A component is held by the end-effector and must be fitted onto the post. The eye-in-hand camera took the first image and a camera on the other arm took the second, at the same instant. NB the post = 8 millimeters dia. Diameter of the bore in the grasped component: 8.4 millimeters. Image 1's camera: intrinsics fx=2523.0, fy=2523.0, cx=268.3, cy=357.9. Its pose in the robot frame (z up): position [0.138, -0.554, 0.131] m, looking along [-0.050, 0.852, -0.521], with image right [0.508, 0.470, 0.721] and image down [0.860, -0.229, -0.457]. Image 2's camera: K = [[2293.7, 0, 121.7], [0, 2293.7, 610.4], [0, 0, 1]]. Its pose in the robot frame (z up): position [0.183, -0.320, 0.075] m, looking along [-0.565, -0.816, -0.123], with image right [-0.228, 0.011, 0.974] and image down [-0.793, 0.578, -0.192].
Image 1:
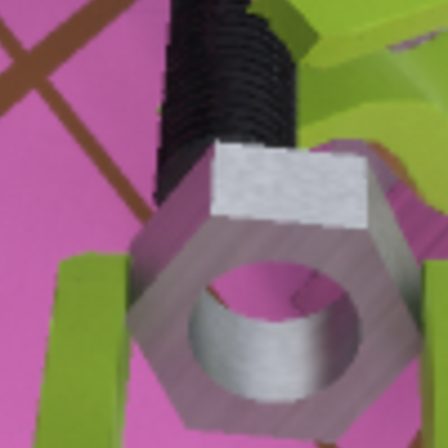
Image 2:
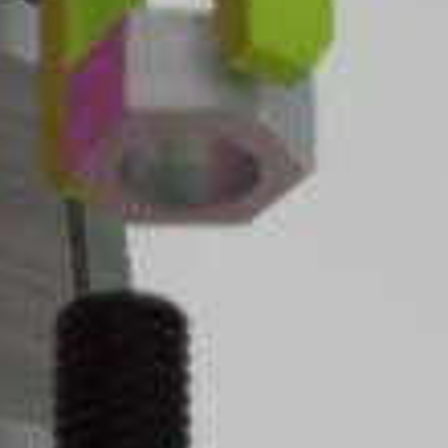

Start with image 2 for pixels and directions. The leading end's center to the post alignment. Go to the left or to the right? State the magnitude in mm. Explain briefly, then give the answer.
Leading end at (189, 173), post at (122, 319)
Gap along the axis ≈ 9.3 mm
Pushed straight on, it lands at (191, 315)
Its miss has a component of 69.5 px to the right
Scale that way ≈ 17.53 px/mm
Offset = 69.5 / 17.53 = 4.0 mm
Final answer: left, 4.0 mm
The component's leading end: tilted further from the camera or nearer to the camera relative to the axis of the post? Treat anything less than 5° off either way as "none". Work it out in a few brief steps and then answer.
Leading end at (189, 173)
10 mm back along its center line: (189, 27)
If it were straight, that would be at (188, 27)
The difference has a component of 0.2 px further from the camera
At about 9.8 px/mm, that's 0.2 / 9.8 = 0.0 mm
Its back end leans asin(0.0 / 10) = 0° that way
Final answer: none
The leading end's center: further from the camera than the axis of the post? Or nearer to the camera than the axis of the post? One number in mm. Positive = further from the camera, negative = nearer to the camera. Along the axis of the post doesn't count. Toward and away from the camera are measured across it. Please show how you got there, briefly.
Image 2: leading end at (189, 173), post at (122, 319)
Image 1: leading end at (275, 254), post at (225, 200)
Let g be the gap along the axis, d the offset away from image 2's camera, and s the offset to the right in image 2
s ≈ 4.0 mm
In image 2 it looks 8.5 mm out along the axis: 0.89 g - 0.46 d + 0.01 s = 8.5
In image 1 it looks 2.7 mm across the axis (right is positive): -0.83 d + 0.56 s = 2.7
Solving: g = 9.2 mm, d = -0.6 mm
Final answer: -0.6
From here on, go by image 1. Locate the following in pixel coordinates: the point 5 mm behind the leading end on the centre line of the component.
(275, 311)
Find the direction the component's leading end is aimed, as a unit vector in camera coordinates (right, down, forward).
[0.01, -0.59, 0.81]
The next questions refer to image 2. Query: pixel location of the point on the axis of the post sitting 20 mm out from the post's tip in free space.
(122, 23)
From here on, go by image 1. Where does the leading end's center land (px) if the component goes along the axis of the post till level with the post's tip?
(277, 156)
